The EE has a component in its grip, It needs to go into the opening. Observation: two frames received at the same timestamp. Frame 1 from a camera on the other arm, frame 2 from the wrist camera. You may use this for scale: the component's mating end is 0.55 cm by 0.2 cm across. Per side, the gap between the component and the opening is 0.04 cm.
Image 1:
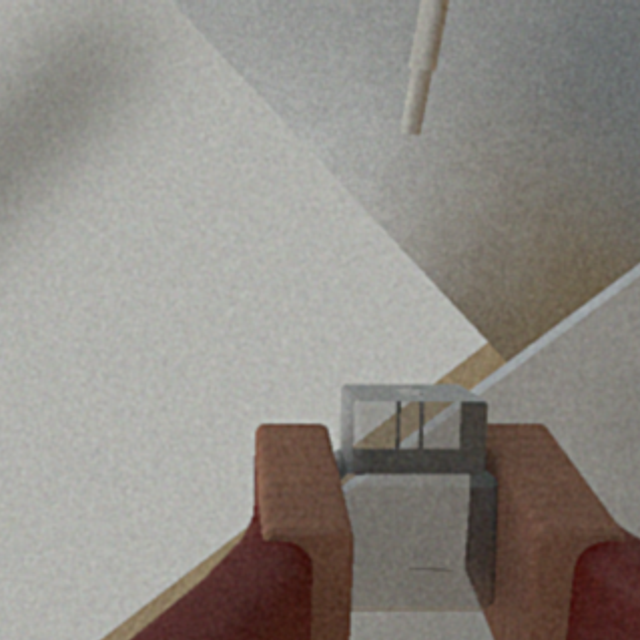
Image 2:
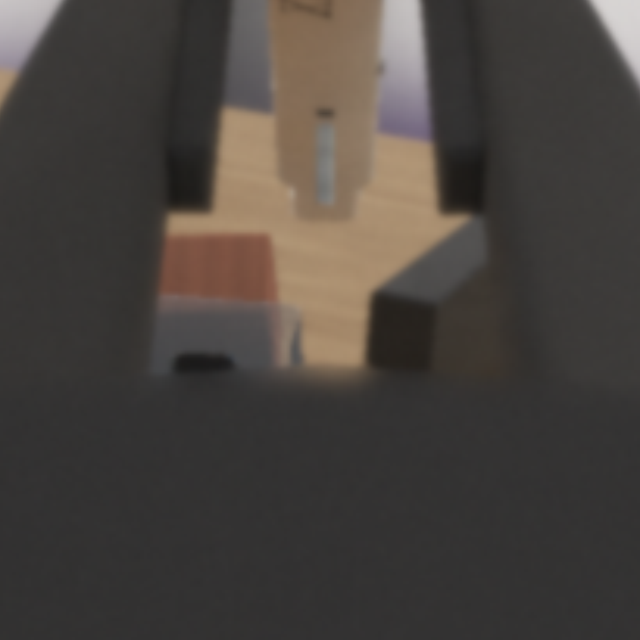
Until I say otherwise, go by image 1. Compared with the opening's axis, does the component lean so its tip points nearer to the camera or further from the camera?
Further
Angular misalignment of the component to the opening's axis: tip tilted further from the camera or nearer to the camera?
Further
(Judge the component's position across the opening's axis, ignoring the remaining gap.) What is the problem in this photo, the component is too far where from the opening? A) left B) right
A
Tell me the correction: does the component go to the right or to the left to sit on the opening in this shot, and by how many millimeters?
To the right, 0.9 millimeters
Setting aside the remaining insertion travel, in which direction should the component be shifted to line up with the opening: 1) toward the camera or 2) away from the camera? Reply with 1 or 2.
1
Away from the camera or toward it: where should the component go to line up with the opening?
Toward it
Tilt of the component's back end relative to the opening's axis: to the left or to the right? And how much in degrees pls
Right, 10°
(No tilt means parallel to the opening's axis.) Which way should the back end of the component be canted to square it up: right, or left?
It should be canted left.
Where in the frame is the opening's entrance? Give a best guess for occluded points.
x=410, y=391
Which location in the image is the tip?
x=410, y=133
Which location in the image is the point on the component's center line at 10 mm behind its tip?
x=426, y=44
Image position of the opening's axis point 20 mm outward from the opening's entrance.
x=415, y=218
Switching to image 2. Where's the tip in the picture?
x=325, y=210
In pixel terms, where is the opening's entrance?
x=204, y=367
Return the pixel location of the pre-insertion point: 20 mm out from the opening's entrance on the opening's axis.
x=228, y=262
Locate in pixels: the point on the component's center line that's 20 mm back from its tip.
x=325, y=107
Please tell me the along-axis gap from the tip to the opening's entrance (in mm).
30.0 mm
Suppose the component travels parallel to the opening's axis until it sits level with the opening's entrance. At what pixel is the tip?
x=277, y=372
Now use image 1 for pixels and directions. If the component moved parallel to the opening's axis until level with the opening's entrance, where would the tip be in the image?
x=403, y=385
